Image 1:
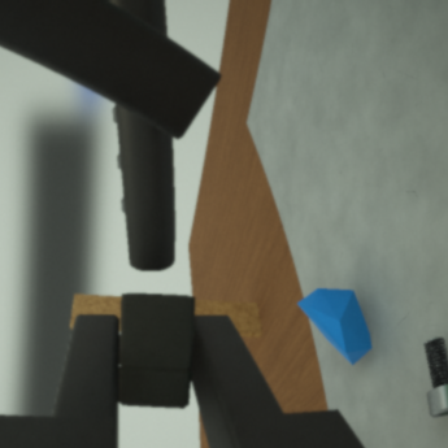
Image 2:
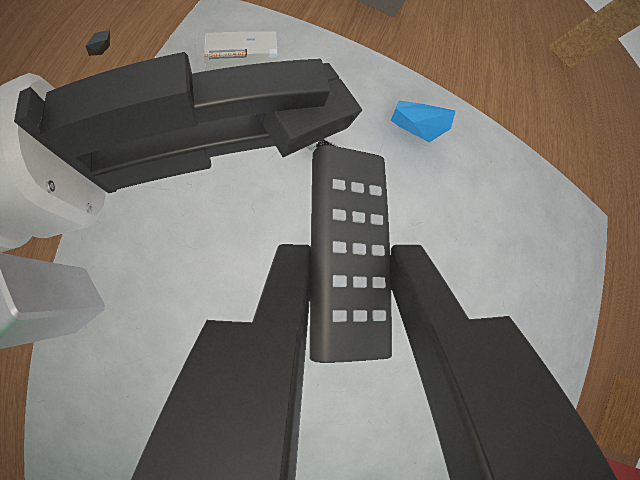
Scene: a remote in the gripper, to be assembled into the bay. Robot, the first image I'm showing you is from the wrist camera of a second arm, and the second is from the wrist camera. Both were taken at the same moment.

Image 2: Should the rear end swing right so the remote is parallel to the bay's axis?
yes

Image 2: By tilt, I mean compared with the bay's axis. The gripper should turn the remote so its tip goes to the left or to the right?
So the tip goes to the left.

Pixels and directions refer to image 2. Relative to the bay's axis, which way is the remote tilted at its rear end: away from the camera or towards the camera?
towards

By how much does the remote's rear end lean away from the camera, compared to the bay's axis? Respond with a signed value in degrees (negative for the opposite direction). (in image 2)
-23.1

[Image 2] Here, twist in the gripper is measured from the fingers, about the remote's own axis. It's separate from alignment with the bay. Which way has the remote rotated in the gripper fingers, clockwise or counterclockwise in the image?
Clockwise

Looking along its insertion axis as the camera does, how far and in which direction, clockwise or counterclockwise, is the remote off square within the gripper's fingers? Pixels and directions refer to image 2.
It's 19.9° clockwise off square in the fingers.

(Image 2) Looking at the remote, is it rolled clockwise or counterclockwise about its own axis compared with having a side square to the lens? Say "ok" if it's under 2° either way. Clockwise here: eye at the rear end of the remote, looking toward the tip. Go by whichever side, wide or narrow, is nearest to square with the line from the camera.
clockwise

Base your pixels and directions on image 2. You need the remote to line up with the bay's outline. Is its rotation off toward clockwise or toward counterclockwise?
It's off toward clockwise.

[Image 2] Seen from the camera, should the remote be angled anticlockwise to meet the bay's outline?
Yes
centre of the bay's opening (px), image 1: [158, 294]
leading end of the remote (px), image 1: [154, 244]
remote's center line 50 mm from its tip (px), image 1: [143, 73]
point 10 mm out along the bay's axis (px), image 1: [159, 259]
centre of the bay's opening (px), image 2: [322, 132]
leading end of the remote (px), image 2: [349, 156]
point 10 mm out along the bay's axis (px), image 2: [335, 151]
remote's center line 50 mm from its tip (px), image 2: [351, 275]
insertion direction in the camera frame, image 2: [-0.52, -0.85, -0.02]
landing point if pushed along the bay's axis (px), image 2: [330, 128]
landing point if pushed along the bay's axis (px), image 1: [152, 293]
